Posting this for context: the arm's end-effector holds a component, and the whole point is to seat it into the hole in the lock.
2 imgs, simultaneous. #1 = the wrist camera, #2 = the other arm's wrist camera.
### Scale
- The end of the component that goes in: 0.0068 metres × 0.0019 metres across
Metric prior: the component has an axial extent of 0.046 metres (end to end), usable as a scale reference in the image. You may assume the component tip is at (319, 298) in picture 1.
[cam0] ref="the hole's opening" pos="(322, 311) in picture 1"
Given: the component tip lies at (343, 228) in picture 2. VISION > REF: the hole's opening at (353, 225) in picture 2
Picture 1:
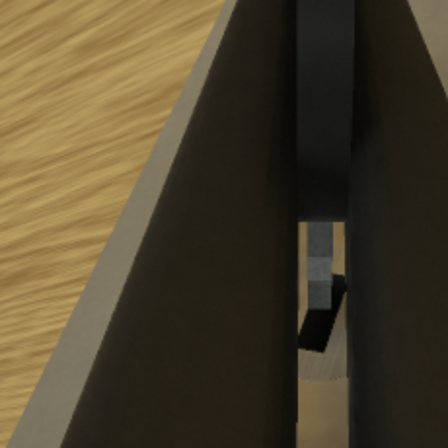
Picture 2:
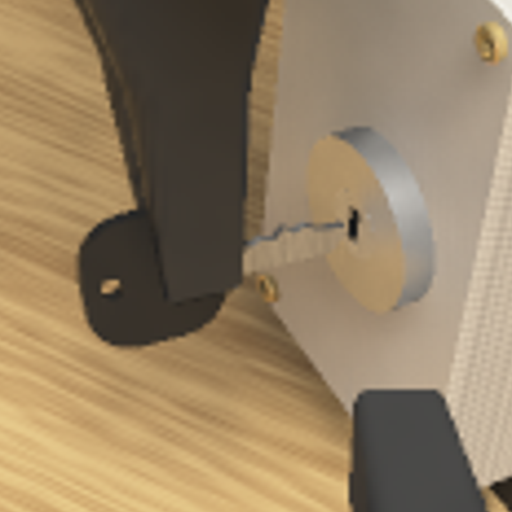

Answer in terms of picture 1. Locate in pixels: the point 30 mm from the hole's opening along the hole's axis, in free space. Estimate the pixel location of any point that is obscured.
(249, 65)
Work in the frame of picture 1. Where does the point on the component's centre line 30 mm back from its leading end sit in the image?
(322, 39)
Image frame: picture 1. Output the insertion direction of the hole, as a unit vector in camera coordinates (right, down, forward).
[0.15, 0.64, 0.75]
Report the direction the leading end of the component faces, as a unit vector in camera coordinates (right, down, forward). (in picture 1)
[-0.02, 0.65, 0.76]
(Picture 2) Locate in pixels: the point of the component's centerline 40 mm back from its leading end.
(114, 285)
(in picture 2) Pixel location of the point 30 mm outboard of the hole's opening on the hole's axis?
(195, 280)
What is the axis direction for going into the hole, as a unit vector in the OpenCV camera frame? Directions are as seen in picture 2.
[0.89, -0.31, 0.34]
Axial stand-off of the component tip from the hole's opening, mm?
2.0 mm
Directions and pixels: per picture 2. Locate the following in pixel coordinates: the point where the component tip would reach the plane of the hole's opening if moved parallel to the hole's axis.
(353, 225)
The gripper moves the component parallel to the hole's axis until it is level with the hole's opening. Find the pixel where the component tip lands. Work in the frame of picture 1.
(322, 311)
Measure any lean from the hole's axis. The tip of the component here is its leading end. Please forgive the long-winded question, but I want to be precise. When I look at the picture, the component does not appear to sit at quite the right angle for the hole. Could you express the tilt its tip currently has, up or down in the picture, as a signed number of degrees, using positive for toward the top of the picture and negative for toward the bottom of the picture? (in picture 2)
-5°
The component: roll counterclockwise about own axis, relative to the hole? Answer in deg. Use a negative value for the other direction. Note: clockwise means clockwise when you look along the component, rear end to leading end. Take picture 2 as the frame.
18
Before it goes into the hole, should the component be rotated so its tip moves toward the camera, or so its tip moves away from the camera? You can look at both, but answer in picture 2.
It should be rotated so its tip moves away from the camera.
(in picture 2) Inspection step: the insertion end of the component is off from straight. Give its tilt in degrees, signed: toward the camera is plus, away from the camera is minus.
8°
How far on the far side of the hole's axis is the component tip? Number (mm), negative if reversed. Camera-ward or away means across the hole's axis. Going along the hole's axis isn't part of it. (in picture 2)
0.0
